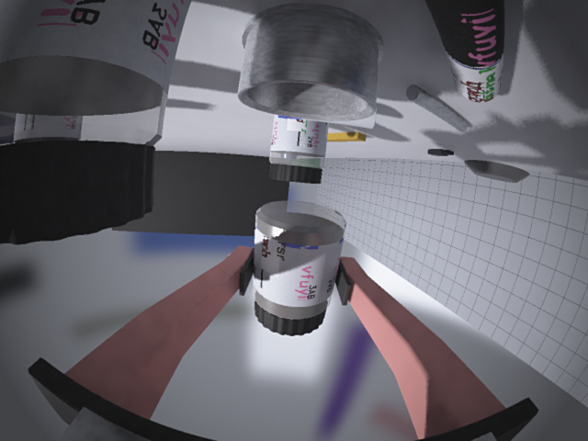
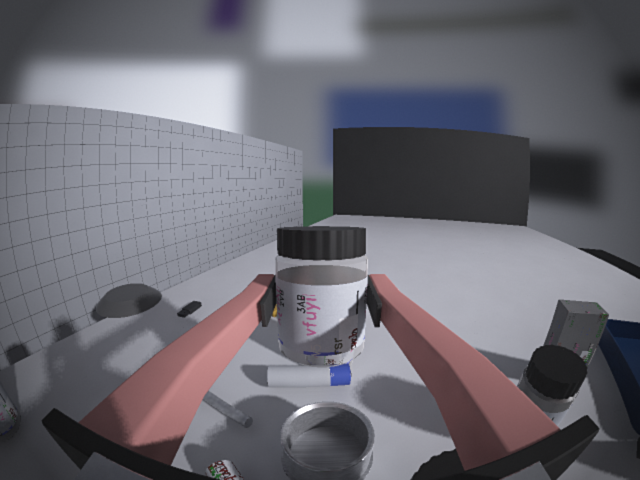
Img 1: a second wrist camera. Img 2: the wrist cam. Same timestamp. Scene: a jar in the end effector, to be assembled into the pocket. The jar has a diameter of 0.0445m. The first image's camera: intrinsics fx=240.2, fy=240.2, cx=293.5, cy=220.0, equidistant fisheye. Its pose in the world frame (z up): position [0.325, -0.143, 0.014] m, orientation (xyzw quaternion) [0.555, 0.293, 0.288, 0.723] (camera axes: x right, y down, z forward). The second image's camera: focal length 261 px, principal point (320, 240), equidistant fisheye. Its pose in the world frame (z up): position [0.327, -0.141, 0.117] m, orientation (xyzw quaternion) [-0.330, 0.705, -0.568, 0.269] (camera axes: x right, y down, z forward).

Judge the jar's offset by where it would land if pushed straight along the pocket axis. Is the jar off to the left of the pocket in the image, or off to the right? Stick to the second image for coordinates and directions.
It's off to the left.

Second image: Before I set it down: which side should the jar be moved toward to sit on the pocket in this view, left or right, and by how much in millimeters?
Right, 3.6 millimeters
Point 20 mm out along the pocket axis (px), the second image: (328, 411)
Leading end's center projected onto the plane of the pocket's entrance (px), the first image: (312, 119)

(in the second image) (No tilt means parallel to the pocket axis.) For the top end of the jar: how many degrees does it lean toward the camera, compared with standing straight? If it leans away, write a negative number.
-7°
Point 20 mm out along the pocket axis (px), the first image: (300, 156)
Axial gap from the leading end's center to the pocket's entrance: 0.0453 m
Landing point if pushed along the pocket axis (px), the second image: (321, 403)
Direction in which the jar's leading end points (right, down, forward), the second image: [0.00, 1.00, 0.09]
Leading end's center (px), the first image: (302, 211)
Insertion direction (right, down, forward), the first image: [0.10, -0.97, -0.21]
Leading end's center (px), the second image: (321, 346)
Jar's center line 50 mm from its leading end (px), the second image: (321, 253)
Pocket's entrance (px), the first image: (306, 105)
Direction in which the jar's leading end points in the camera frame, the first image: [0.10, -0.94, -0.33]

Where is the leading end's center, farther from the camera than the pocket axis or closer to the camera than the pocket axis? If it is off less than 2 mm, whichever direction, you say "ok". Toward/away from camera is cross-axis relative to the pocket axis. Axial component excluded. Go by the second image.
Farther

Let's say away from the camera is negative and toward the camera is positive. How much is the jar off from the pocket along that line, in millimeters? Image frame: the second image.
-24.0 mm

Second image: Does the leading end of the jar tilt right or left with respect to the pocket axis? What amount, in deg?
0°
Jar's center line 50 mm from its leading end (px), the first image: (291, 295)
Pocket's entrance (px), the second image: (327, 433)
